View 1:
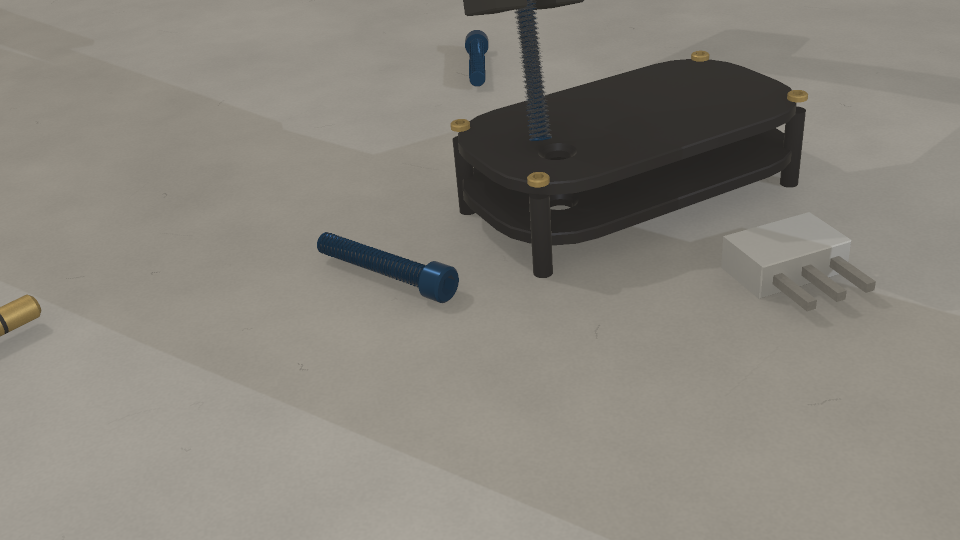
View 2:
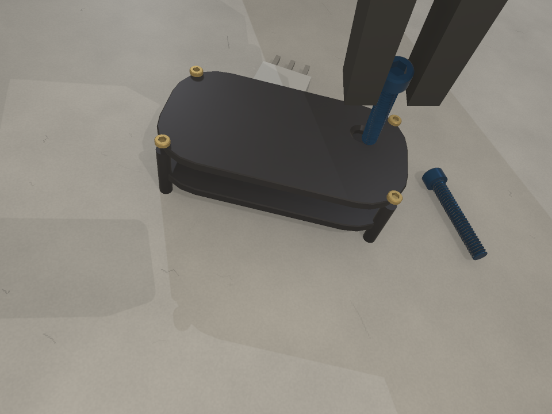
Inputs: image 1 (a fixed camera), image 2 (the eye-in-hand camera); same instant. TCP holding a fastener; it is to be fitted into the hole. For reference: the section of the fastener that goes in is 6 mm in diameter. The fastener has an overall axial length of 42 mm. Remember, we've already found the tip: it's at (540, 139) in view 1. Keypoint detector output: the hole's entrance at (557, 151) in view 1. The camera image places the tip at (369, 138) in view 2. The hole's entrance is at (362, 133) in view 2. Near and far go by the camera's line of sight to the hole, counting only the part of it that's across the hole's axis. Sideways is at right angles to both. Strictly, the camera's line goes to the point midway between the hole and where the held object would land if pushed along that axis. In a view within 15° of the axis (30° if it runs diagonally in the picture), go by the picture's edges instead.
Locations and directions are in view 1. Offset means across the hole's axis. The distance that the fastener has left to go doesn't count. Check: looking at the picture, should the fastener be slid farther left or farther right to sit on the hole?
Farther right
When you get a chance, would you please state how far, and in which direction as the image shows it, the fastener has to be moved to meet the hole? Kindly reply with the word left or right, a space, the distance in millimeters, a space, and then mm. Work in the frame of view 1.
right 4 mm
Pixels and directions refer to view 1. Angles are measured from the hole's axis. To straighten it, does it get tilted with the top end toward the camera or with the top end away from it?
Top toward
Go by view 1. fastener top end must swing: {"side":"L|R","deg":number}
{"side":"R","deg":4.1}
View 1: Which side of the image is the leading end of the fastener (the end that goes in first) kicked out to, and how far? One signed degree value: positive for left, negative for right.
-4.1°
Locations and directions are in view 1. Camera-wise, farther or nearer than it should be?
Farther
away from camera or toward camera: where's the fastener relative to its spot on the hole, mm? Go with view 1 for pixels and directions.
away from camera, 3 mm
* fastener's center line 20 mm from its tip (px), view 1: (531, 59)
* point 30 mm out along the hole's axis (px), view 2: (391, 68)
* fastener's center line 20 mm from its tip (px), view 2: (380, 110)
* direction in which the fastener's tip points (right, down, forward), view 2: [0.02, 0.31, 0.95]
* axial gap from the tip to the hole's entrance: 2 mm
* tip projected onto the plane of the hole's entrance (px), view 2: (367, 142)
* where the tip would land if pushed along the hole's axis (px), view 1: (541, 147)
